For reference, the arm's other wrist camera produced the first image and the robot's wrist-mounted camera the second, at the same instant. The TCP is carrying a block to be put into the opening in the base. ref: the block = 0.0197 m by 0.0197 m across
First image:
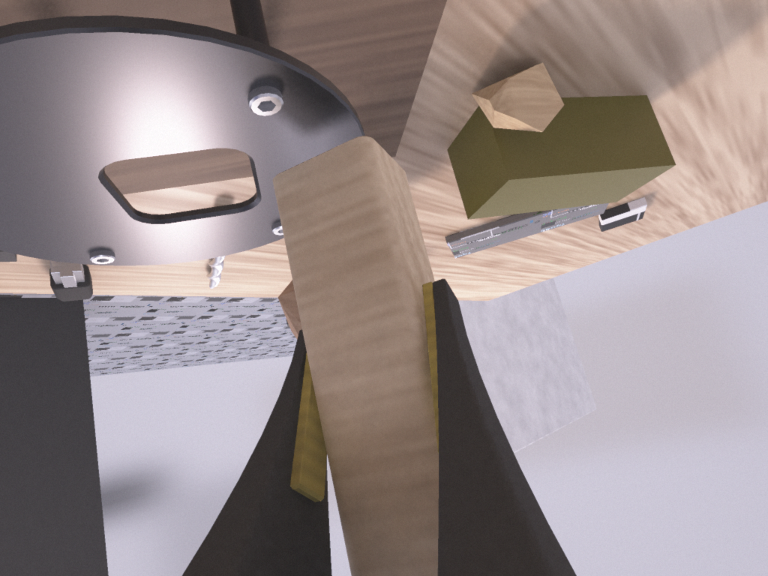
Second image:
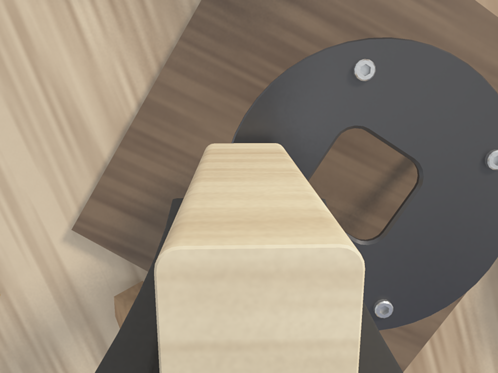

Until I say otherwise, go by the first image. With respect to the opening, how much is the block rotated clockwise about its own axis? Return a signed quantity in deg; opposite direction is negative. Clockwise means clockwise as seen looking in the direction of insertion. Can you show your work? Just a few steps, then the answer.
Across its tip, its midline runs from (297, 195) to (390, 155)
Matched to the opening, that would run from (288, 183) to (393, 168)
So it's rolled about 32° anticlockwise
So: -32
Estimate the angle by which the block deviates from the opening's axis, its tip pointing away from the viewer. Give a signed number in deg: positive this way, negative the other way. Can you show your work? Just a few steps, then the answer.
If it were straight, the block would be seen about 63° from end-on
It's seen about 63° from end-on
Its rear end leans 63 - 63 = 0°
So: 0
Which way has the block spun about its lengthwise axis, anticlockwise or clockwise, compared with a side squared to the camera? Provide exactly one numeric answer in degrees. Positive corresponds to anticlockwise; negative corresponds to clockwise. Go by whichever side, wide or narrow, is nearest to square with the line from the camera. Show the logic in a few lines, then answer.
Across its tip, its midline runs from (297, 195) to (390, 155)
Square to the camera, that would run from (290, 188) to (394, 164)
So it's rolled about 22° anticlockwise
So: +22
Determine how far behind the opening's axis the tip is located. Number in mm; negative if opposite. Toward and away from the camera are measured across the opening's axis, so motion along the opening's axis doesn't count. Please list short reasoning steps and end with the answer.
The first image: tip at (342, 176), opening at (189, 190)
The second image: tip at (244, 182), opening at (361, 187)
Let g be the gap along the axis, d the offset away from the first image's camera, and s the offset to the right in the first image
s ≈ 29.1 mm
In the first image it looks -0.7 mm out along the axis: 0.88 g + 0.47 d - 0.07 s = -0.7
In the second image it looks 17.5 mm across the axis (down is positive): -0.99 d + 0.12 s = 17.5
Solving: g = 9.1 mm, d = -14.1 mm
So: -14.1
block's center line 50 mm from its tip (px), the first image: (408, 454)
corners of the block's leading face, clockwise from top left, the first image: (266, 178), (367, 131), (408, 174), (323, 210)
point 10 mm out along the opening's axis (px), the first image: (196, 235)
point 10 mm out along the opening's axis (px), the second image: (373, 196)
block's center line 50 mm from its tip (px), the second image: (252, 264)
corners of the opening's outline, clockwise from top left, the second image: (350, 120), (429, 171), (372, 249), (295, 202)
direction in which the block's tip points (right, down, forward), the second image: [-0.03, -0.23, 0.97]
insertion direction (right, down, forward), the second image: [-0.03, -0.23, 0.97]
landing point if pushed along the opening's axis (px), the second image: (244, 175)
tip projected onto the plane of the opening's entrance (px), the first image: (332, 133)
